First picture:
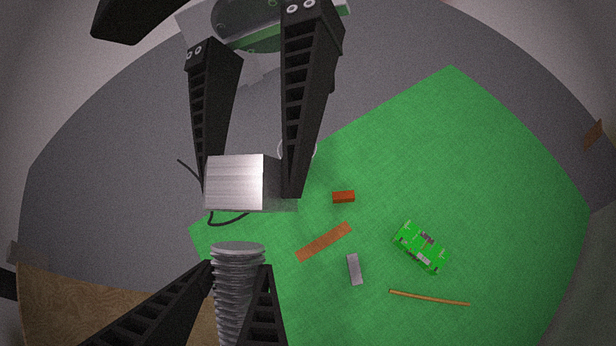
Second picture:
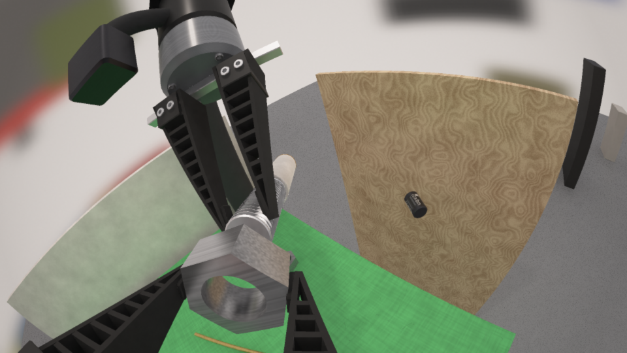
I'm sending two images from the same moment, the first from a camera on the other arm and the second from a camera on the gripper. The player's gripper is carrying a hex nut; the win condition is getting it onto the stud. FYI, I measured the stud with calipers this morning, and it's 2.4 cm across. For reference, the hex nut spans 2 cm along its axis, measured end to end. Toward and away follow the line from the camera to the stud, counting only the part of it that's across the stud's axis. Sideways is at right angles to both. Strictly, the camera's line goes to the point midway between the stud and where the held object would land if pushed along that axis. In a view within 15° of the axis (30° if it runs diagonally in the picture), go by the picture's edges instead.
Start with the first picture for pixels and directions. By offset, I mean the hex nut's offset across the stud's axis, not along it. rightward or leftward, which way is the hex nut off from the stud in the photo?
rightward
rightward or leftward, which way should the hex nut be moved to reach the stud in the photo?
leftward
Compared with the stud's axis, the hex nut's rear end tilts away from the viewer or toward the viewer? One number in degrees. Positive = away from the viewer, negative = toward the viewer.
3.5
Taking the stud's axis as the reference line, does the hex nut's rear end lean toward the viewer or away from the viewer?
Away
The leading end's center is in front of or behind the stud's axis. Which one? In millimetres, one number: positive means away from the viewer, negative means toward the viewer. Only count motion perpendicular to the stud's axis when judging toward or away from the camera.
6
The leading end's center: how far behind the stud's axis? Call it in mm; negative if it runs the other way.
6
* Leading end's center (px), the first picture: (247, 211)
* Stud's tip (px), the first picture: (237, 245)
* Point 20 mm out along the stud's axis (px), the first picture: (237, 197)
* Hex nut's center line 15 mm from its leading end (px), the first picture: (248, 178)
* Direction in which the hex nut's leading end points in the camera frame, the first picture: [0.01, 0.98, -0.19]
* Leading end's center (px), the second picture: (243, 267)
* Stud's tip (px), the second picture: (247, 237)
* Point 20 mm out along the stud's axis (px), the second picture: (235, 261)
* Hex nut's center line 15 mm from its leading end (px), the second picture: (236, 291)
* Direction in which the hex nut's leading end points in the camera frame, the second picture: [-0.05, -0.28, 0.96]
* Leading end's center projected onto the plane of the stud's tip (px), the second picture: (250, 251)
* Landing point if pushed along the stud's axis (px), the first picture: (247, 242)
